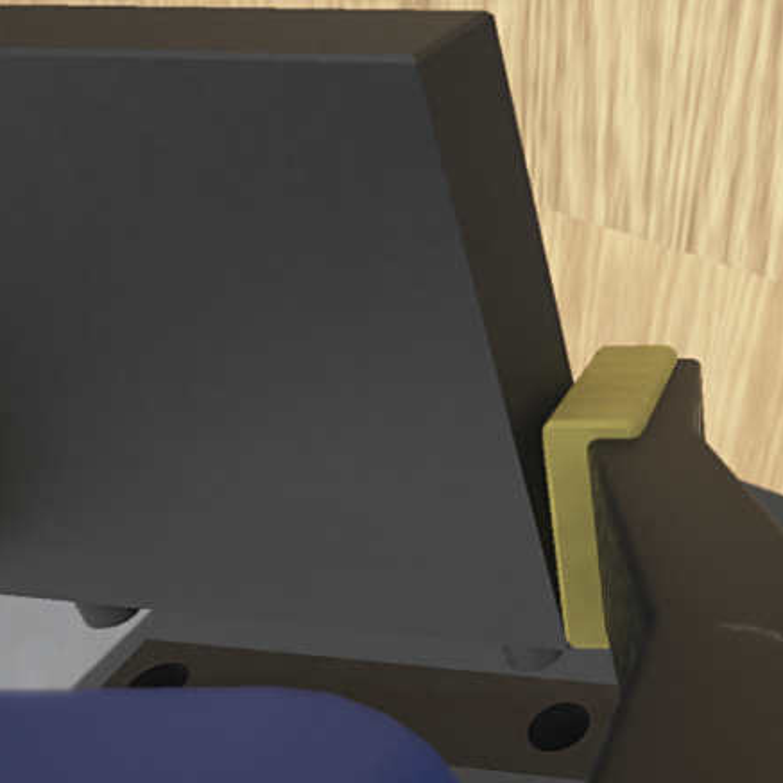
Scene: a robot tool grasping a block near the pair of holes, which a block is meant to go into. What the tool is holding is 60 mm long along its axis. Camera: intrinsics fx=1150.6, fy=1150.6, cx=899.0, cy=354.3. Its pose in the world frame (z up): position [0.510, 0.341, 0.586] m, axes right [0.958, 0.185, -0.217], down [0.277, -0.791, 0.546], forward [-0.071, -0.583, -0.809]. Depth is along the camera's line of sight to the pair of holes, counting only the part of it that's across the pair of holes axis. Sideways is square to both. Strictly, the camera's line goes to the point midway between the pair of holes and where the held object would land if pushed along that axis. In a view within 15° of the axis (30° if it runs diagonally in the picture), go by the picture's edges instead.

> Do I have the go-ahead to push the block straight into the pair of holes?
Yes. It's lined up and straight, so slide it straight in.

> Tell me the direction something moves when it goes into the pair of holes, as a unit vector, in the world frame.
[0.23, -0.97, 0.03]

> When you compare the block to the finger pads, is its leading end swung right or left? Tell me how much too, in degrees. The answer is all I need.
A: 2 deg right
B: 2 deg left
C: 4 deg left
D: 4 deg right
A

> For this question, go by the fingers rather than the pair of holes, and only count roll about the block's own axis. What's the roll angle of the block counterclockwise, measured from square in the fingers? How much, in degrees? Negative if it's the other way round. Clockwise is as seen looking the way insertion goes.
-10

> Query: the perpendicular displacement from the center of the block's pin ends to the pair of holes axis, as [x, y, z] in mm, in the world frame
[0.2, 0.1, 0.0]
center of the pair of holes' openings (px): (352, 704)
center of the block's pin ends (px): (320, 633)
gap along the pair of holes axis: 10.1 mm
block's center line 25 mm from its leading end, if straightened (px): (234, 426)
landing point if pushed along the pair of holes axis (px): (350, 704)
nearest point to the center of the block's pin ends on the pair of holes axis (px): (322, 634)
